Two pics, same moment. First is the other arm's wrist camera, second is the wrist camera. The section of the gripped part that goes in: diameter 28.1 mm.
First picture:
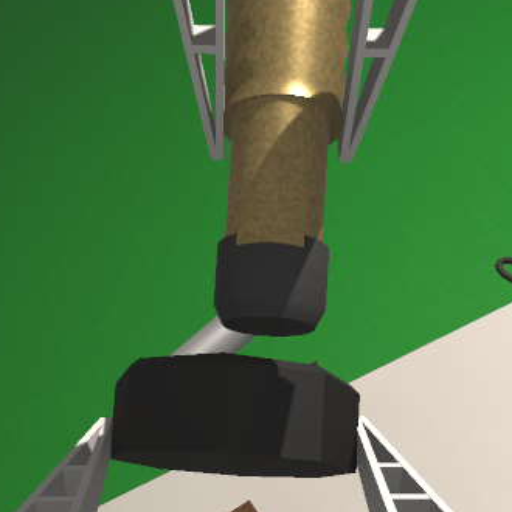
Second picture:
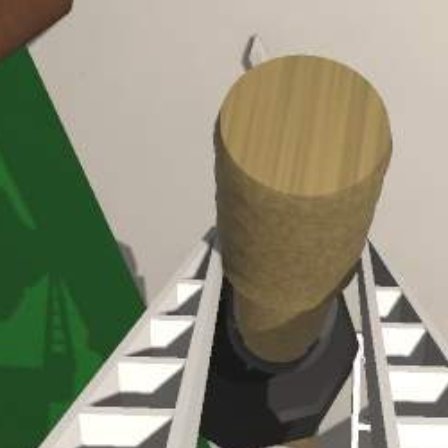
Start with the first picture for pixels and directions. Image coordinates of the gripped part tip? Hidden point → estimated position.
(268, 326)
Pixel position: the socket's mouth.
(230, 377)
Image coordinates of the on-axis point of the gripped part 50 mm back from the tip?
(280, 131)
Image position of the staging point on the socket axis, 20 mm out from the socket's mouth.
(235, 300)
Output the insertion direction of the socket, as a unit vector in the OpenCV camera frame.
[-0.07, 0.99, -0.11]
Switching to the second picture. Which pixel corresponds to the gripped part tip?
(278, 330)
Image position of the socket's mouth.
(247, 337)
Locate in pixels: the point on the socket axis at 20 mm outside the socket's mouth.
(248, 305)
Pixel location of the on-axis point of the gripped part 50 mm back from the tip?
(289, 247)
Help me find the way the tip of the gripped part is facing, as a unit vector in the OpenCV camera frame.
[-0.07, 0.45, 0.89]
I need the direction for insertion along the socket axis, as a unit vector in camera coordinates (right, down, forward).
[-0.08, 0.51, 0.86]
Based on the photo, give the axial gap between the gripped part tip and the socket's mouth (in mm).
12.7 mm
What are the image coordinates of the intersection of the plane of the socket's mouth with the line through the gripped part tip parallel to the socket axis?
(276, 349)
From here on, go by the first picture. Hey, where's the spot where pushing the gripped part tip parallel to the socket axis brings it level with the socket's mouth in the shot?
(265, 376)
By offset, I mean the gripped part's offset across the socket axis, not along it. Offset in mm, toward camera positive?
3.1 mm
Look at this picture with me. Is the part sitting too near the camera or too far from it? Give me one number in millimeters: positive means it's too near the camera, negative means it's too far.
+3.1 mm
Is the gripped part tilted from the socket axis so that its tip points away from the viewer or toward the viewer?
away
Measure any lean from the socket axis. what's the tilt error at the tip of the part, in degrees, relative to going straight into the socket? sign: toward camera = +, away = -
-3.9°
